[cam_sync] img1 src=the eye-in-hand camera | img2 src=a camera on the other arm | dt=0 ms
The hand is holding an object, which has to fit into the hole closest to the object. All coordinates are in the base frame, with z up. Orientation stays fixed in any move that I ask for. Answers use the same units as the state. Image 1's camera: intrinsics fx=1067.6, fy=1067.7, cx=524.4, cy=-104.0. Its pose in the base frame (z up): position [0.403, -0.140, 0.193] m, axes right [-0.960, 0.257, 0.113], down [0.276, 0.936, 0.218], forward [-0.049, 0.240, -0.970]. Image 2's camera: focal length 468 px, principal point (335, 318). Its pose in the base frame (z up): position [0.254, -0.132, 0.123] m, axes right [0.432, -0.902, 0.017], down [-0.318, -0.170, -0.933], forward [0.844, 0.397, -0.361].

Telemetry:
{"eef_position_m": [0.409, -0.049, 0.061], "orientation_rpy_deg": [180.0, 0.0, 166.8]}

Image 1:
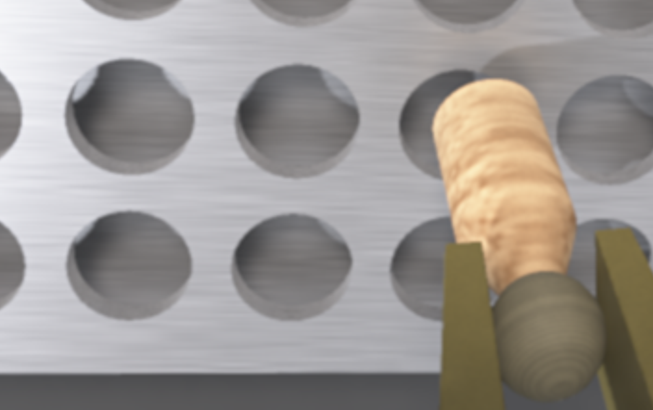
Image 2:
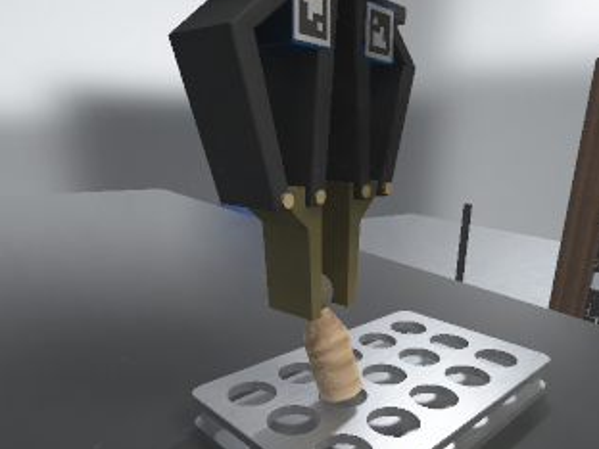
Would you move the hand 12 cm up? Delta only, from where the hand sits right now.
[0.000, 0.000, 0.120]
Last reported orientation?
[180.0, 0.0, 166.8]
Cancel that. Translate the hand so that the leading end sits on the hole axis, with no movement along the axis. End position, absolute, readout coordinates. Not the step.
[0.414, -0.047, 0.061]
